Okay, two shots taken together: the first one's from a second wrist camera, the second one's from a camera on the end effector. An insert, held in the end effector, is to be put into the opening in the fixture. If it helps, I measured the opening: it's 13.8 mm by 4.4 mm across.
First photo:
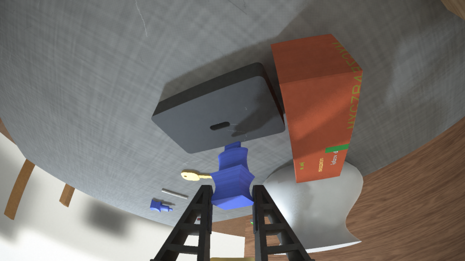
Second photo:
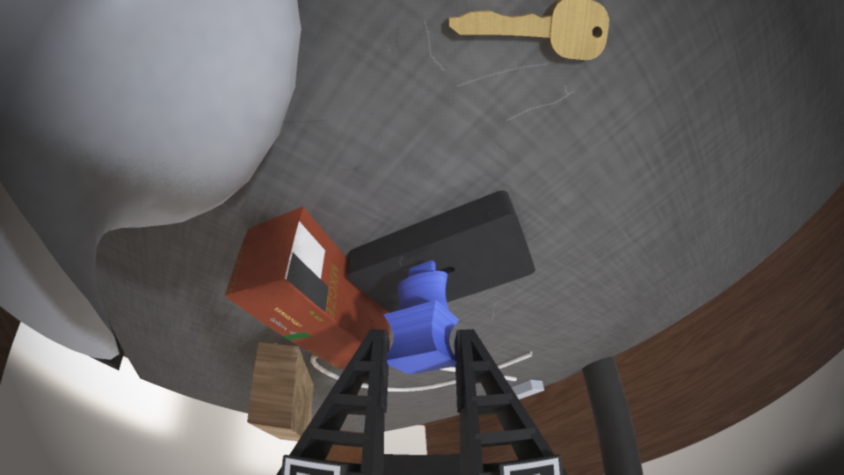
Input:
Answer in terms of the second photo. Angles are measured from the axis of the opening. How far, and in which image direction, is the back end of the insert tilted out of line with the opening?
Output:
4° to the left
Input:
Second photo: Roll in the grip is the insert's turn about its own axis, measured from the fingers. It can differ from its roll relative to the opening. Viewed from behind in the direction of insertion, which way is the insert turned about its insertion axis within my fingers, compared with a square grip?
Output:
Anticlockwise
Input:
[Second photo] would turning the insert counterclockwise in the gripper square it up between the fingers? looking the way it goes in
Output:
no
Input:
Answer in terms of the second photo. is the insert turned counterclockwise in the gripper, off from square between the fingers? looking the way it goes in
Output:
yes
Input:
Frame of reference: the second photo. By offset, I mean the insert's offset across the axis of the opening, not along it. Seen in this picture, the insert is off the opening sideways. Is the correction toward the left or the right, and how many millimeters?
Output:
Toward the right, 7.2 mm
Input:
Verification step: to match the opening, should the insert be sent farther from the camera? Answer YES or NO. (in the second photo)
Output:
YES
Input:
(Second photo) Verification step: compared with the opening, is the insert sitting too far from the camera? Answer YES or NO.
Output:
NO
